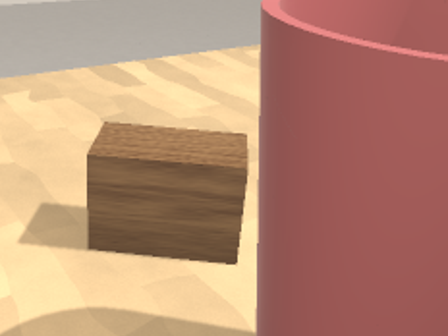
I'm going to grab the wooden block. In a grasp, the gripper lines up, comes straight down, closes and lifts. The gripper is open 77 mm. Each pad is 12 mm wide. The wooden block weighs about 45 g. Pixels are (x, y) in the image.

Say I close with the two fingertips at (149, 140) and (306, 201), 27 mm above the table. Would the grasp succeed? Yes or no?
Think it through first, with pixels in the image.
Way in: clear.
The fingers overlap it by 14 mm from their tips.
They meet a corner or a slope.
That's too steep for friction to hold.
Answer: No
